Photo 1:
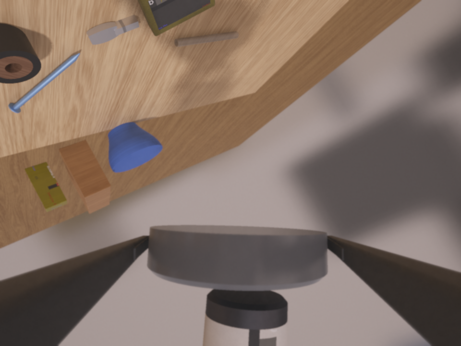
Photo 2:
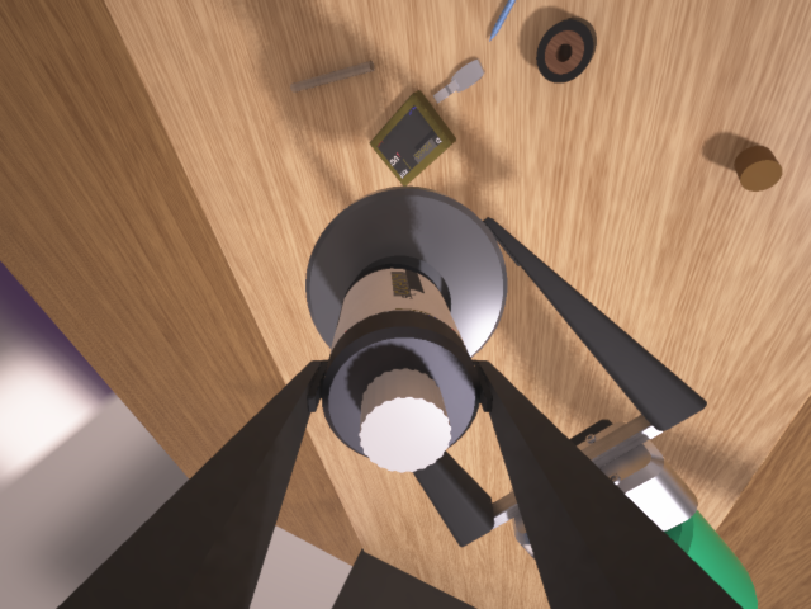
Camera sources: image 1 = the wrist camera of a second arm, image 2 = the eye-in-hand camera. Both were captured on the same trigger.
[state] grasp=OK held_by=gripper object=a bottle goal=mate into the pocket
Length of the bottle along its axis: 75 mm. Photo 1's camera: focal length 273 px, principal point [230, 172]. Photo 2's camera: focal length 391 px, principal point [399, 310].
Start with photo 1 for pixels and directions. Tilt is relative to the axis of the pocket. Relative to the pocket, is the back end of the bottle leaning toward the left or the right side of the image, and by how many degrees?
Toward the left side, 2.1 degrees

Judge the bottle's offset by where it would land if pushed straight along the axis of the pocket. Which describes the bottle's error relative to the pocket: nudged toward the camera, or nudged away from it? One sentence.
It's nudged away from the camera.

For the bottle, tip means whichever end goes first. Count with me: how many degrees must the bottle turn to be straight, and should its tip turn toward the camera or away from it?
2.1 degrees, toward the camera.

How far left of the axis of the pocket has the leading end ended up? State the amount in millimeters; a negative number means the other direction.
0.1
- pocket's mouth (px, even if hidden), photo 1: [247, 269]
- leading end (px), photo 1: [247, 293]
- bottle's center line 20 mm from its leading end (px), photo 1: [244, 337]
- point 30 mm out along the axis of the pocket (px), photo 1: [246, 334]
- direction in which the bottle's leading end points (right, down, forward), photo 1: [0.07, -0.98, 0.19]
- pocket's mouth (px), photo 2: [399, 306]
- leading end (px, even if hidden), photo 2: [393, 311]
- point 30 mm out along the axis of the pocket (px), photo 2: [399, 336]
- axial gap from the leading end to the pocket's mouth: 12.4 mm
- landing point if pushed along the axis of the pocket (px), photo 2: [393, 301]
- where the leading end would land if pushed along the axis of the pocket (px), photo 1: [247, 268]
